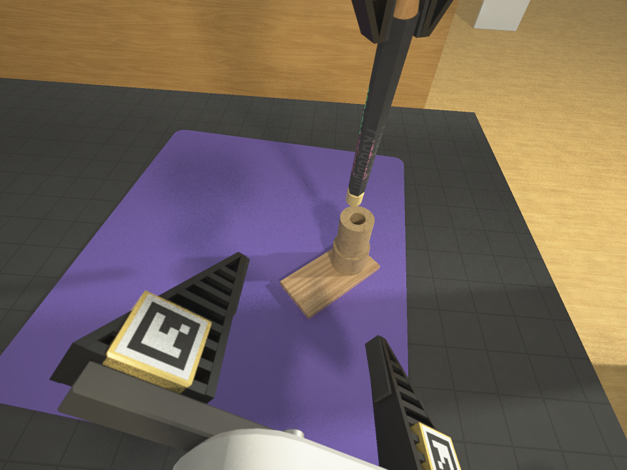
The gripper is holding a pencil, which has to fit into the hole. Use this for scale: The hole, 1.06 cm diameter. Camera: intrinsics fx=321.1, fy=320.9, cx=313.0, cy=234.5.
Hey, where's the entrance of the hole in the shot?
(357, 218)
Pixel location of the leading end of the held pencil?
(353, 200)
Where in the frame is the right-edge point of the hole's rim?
(365, 219)
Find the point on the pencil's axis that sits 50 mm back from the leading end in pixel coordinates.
(365, 152)
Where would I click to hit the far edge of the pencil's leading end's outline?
(354, 194)
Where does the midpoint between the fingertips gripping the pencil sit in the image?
(395, 35)
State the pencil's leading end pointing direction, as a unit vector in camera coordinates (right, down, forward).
[0.00, 0.35, 0.94]
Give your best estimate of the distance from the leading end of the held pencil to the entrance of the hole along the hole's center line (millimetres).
16.4 mm
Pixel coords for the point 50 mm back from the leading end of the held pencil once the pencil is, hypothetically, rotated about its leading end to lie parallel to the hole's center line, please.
(366, 128)
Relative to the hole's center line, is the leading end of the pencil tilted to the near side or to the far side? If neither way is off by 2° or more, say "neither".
far side
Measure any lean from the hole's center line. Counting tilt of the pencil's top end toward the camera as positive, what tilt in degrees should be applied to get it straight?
-18.6°
